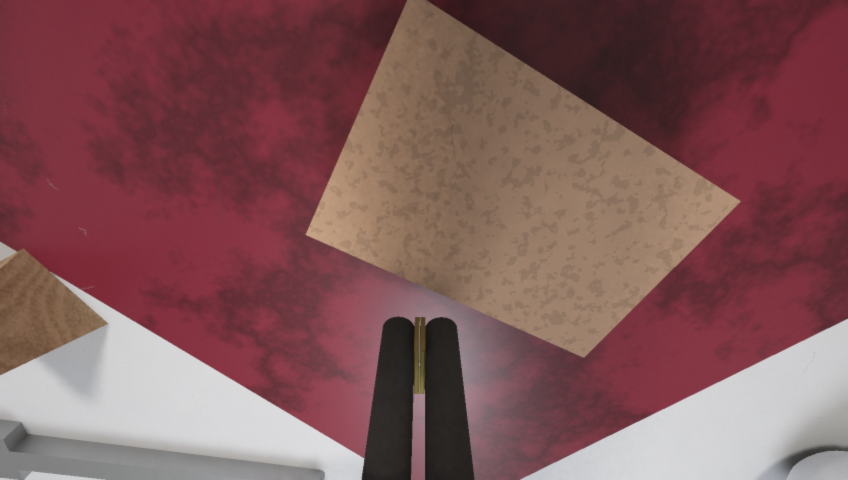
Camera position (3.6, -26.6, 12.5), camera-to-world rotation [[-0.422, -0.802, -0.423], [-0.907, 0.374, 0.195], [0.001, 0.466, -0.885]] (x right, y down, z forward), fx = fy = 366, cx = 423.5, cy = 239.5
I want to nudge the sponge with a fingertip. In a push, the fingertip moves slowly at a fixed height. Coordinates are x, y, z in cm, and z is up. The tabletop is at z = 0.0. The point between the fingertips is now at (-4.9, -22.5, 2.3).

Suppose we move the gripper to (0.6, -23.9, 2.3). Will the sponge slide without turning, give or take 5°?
No.

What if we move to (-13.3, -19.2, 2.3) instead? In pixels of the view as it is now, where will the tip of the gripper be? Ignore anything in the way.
(431, 479)
